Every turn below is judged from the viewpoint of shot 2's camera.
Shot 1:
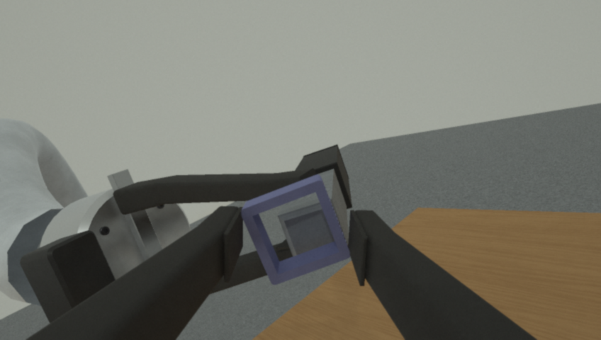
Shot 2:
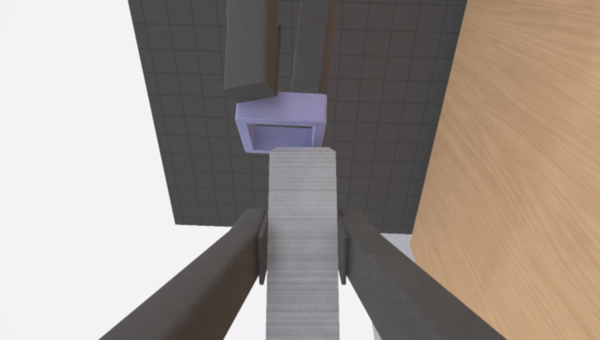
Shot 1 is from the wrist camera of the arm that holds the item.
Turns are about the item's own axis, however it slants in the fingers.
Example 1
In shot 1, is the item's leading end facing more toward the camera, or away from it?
Away

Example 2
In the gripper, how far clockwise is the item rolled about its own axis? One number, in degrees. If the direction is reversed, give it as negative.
23

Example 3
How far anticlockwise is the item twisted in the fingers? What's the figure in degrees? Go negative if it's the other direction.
-23
